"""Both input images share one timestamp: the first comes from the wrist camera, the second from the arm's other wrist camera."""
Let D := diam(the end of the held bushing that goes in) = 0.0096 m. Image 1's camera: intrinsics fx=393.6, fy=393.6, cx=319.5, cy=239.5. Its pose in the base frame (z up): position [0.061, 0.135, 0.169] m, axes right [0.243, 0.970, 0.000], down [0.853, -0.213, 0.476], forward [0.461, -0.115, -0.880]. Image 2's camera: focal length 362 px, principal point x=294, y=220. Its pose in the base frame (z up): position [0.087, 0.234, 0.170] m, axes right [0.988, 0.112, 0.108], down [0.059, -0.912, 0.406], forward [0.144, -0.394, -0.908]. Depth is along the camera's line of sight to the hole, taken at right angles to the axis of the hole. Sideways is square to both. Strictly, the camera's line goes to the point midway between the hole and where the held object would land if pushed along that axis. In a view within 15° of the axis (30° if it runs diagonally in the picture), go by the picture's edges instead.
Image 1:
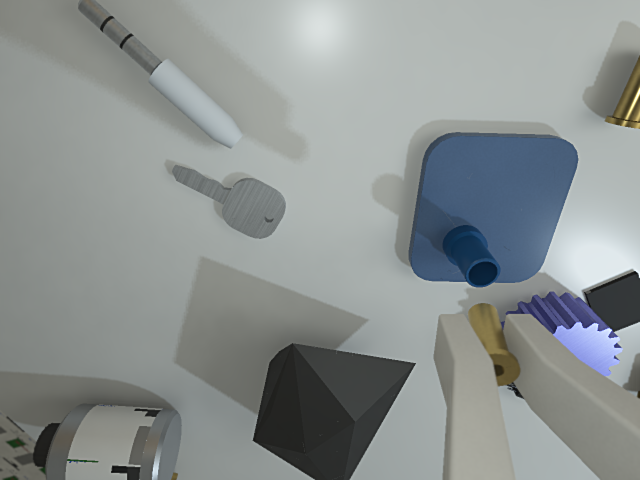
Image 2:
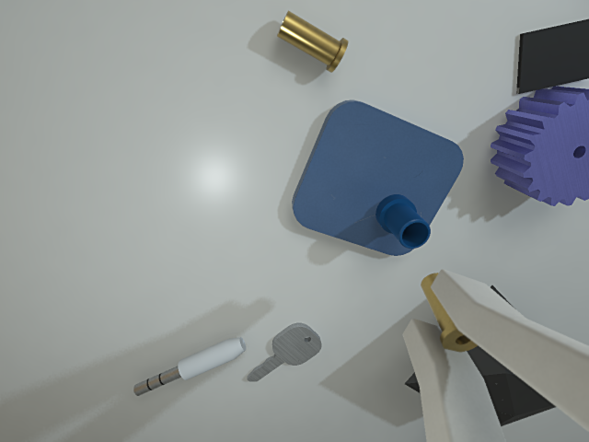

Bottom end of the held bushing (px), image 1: x=482, y=314
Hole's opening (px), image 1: x=482, y=273
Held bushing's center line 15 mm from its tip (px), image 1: x=490, y=346
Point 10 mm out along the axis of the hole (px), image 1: x=492, y=288
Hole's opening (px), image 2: x=415, y=234
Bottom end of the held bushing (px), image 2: x=433, y=282
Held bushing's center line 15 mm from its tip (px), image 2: x=450, y=315
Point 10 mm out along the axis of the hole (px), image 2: x=425, y=246
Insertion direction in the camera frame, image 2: [-0.11, -0.41, 0.91]
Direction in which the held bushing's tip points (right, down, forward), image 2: [-0.06, -0.58, 0.81]
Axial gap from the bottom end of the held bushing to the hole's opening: 23 mm
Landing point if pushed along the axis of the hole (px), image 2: x=409, y=252
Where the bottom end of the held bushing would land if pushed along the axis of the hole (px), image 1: x=461, y=276
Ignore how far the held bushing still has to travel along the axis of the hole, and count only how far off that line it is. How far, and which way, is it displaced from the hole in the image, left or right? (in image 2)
7 mm left
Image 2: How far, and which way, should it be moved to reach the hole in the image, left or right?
7 mm right
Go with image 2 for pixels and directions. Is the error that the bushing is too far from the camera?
Yes
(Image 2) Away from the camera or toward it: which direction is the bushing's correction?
Toward the camera.
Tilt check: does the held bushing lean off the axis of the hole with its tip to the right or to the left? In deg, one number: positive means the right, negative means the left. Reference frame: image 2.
10
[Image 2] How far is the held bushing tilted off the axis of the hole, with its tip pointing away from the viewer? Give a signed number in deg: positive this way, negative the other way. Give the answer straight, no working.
-7
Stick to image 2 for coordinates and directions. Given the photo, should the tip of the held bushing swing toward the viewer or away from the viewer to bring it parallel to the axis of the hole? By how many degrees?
Away, 7°
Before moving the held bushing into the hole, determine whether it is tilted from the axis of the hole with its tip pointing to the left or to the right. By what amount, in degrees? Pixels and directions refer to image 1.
Right, 10°
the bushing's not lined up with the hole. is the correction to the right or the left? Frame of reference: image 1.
to the right
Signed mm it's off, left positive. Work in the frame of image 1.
7 mm
